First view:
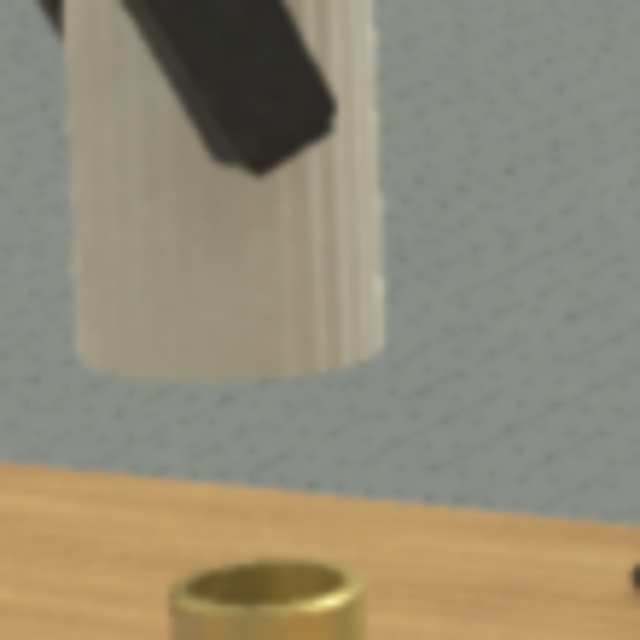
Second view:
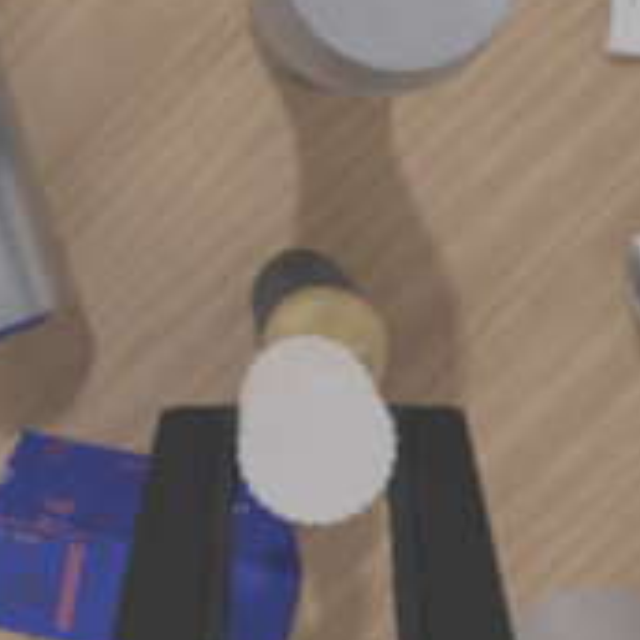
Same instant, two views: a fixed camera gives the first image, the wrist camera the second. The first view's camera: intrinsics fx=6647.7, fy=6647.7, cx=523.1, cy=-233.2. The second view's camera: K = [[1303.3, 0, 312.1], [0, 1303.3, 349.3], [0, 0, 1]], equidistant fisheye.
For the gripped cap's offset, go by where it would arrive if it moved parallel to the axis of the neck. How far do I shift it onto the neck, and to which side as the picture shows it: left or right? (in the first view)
1.2 mm to the right
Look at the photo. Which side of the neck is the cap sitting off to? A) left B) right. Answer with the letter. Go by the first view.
A
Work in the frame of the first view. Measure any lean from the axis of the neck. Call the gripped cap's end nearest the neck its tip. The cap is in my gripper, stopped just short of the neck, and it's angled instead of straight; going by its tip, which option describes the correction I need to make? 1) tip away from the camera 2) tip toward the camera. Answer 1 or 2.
1
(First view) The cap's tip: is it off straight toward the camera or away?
Toward, by 2°.
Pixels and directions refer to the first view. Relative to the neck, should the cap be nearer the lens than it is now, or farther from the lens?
Nearer
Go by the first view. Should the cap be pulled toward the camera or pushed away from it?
pulled
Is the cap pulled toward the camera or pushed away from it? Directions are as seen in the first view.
pushed
